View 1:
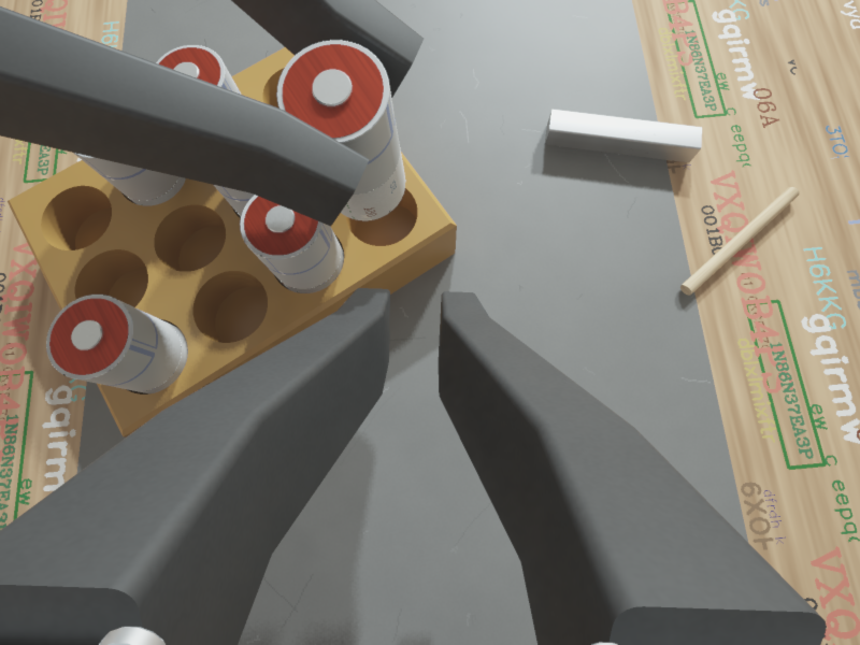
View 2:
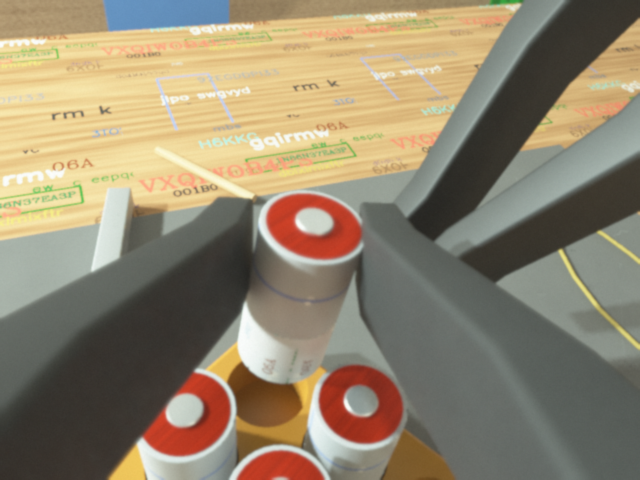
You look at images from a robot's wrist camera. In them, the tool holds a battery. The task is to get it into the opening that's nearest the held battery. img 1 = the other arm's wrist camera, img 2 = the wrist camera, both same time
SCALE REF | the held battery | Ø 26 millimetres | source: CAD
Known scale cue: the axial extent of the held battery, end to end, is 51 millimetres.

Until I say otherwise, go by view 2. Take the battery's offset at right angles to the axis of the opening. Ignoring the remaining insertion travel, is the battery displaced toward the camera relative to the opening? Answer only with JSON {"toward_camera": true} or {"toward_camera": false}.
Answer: {"toward_camera": true}

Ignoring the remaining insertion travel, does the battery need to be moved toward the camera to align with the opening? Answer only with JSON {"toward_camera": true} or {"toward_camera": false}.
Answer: {"toward_camera": false}

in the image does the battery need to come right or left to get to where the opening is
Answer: left

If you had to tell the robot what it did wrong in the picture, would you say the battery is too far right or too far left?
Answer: I'd say it's too far right.

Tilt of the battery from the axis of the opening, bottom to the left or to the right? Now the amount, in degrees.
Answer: Left, 6°

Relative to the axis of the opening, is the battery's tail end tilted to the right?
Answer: Yes

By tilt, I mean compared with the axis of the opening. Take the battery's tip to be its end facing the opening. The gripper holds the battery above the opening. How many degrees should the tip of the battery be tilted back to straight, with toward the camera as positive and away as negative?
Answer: -2°

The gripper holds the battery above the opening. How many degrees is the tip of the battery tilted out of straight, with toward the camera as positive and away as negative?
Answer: +2°
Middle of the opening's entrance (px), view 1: [381, 212]
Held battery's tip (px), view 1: [366, 183]
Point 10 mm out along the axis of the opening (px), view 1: [378, 199]
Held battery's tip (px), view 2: [281, 345]
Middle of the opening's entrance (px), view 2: [267, 388]
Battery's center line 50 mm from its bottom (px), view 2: [314, 224]
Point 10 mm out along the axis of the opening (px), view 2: [268, 372]
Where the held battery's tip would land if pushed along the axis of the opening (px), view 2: [277, 391]
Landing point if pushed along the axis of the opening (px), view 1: [376, 220]
